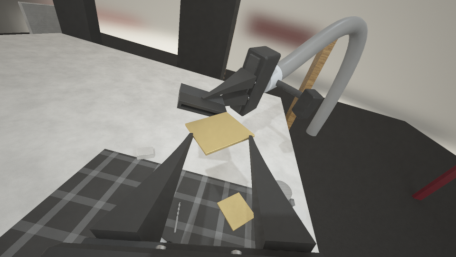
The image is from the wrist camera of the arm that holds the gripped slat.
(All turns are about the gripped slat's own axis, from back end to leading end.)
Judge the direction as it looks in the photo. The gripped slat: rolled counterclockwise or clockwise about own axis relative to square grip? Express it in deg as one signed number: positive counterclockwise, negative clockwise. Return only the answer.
1
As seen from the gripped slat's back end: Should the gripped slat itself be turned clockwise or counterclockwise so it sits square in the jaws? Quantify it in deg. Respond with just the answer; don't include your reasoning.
1° clockwise
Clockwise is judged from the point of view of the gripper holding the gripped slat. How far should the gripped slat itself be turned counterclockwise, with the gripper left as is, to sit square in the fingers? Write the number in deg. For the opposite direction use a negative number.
-1
